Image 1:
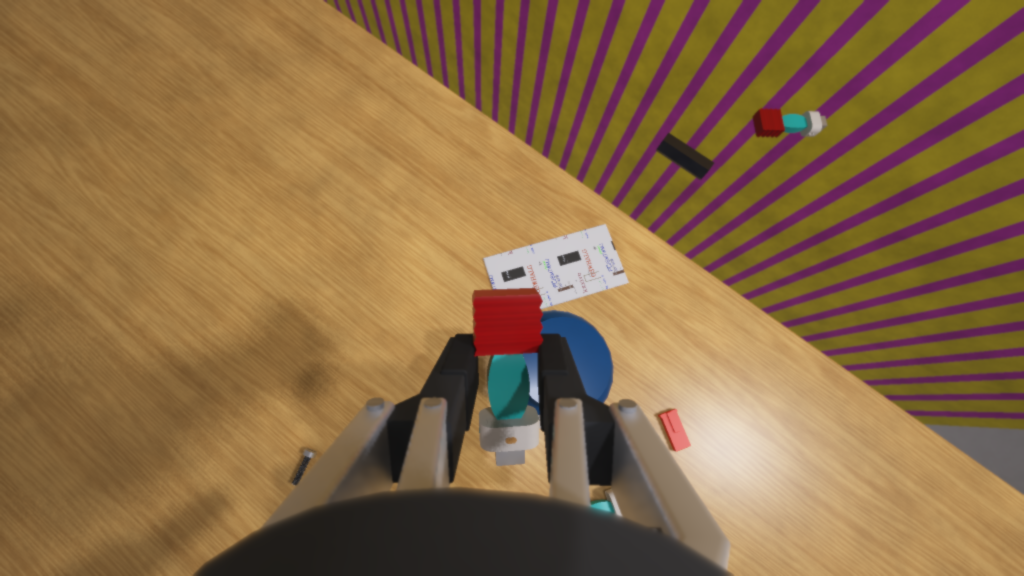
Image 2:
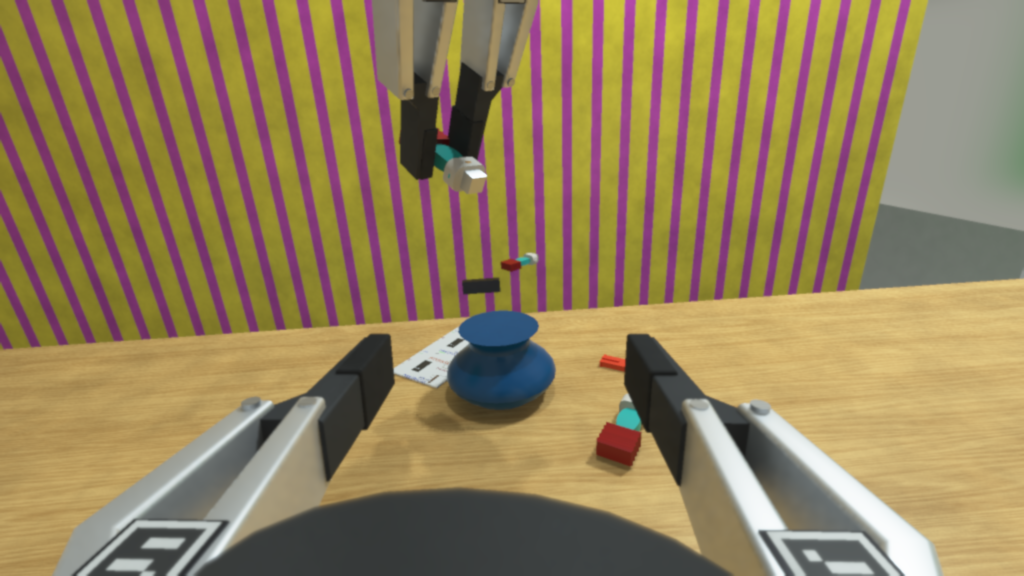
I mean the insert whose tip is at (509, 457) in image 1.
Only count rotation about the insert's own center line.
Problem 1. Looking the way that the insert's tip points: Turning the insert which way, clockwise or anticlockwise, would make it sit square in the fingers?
Clockwise
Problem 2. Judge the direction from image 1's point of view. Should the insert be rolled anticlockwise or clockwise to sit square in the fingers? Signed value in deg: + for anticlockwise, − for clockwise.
-8
